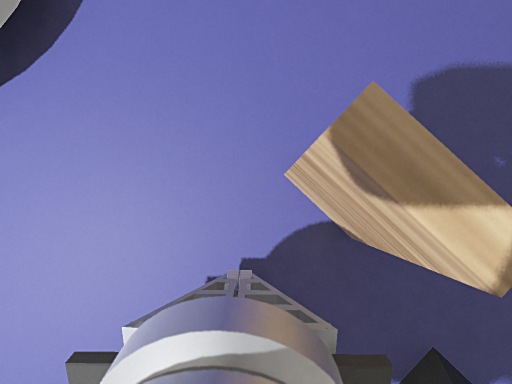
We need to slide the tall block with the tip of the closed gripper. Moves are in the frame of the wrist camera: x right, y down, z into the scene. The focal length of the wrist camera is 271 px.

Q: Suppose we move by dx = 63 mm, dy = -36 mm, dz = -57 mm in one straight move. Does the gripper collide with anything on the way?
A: Yes.

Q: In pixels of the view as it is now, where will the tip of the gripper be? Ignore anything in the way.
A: (412, 239)
